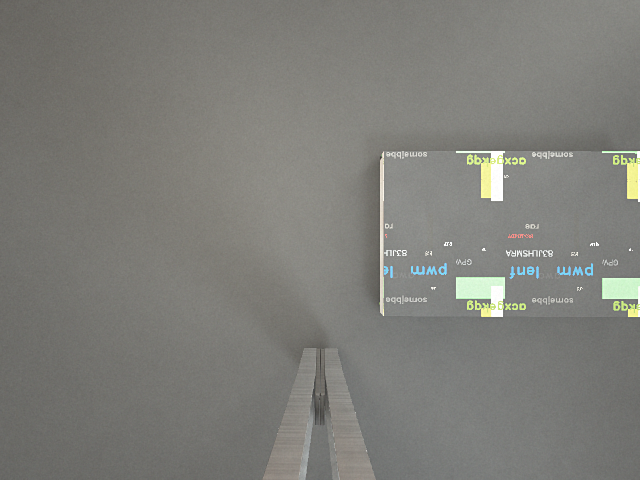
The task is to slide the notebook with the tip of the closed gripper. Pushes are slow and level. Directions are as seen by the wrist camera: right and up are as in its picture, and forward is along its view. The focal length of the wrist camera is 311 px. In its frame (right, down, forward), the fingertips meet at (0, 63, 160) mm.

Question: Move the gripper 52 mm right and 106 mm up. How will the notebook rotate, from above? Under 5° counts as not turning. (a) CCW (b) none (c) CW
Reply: c

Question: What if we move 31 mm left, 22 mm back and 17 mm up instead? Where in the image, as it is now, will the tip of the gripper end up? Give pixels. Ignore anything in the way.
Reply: (249, 342)
